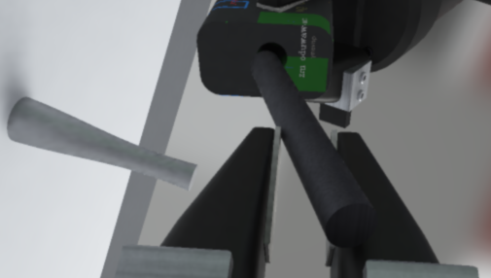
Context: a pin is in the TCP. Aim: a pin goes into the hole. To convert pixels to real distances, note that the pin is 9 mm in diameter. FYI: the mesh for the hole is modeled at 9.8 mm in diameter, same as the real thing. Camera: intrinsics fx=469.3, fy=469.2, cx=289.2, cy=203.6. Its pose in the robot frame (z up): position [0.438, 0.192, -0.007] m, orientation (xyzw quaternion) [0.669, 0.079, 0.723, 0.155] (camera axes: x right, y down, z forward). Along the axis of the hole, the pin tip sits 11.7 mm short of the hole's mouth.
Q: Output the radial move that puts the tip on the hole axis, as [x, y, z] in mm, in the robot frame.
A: [1.0, -1.4, 1.5]

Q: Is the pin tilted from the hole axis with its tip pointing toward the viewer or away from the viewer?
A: Away

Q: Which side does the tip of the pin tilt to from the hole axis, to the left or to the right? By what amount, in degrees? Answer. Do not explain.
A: 14 deg left

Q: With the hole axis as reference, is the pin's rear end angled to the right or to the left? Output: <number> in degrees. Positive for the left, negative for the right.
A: -14

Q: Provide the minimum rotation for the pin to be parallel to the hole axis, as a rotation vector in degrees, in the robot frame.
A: [8, -11, 9]

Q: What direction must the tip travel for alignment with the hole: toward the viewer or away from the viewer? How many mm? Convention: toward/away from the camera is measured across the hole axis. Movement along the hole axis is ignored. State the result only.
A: 1.8 mm away

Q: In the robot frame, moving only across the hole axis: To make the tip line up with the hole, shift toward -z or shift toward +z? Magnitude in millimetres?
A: 1.5 mm +z
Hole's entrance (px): [271, 57]
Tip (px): [265, 66]
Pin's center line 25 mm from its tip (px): [282, 98]
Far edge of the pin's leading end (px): [262, 80]
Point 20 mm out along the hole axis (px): [265, 85]
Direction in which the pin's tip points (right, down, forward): [-0.22, -0.56, 0.80]
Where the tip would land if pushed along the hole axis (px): [268, 51]
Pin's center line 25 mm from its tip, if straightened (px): [255, 106]
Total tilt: 17 deg
